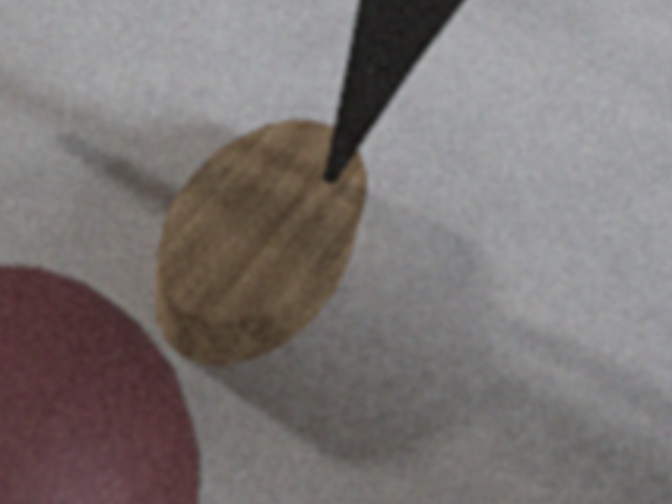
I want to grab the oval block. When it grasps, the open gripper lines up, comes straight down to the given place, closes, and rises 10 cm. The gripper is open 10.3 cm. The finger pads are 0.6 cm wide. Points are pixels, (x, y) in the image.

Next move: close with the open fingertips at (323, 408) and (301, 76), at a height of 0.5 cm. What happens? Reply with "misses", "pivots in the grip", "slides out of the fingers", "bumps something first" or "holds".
slides out of the fingers
